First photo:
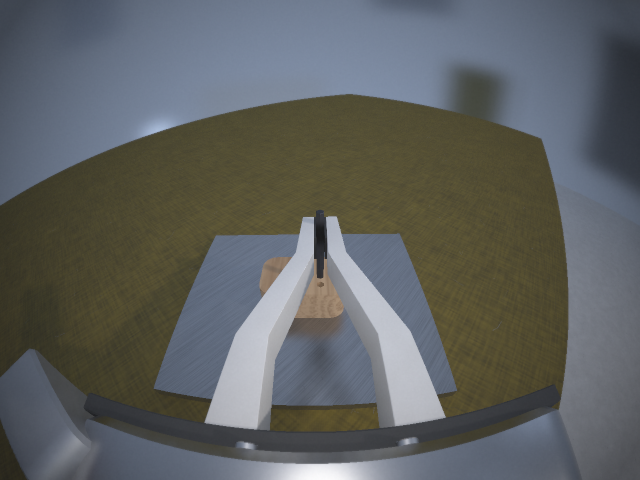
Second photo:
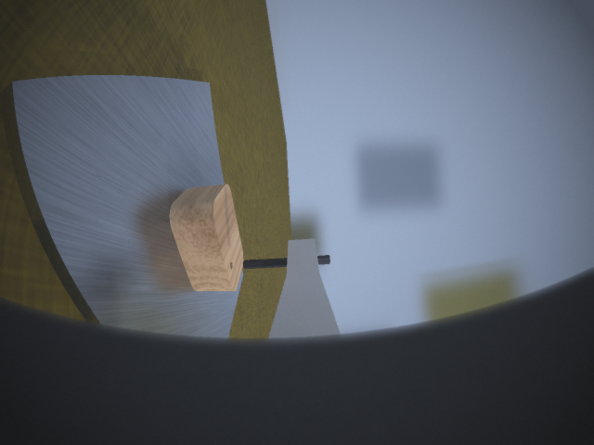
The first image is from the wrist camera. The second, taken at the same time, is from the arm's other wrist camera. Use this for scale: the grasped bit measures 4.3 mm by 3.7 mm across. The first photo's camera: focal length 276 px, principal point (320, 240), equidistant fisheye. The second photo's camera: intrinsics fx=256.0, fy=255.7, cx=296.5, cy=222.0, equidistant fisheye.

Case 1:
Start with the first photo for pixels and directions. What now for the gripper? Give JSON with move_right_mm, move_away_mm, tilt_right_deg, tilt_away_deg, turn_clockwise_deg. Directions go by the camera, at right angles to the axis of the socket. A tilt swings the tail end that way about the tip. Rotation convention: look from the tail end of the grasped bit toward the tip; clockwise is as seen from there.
{"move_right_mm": 0.1, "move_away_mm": 0.0, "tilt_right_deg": 0, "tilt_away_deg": 0, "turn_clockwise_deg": 0}
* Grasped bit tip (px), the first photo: (320, 276)
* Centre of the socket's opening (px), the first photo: (320, 284)
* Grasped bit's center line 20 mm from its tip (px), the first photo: (320, 247)
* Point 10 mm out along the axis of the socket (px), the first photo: (320, 271)
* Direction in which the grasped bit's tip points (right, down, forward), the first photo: [0.00, 0.81, 0.58]
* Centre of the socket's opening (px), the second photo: (231, 265)
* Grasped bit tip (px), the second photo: (243, 264)
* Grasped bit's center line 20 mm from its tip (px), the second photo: (285, 262)
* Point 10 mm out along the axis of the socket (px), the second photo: (251, 264)
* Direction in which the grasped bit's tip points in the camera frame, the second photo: [-1.00, 0.07, 0.02]
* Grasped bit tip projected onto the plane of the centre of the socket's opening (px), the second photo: (231, 265)
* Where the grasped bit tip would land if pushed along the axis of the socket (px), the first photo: (320, 284)
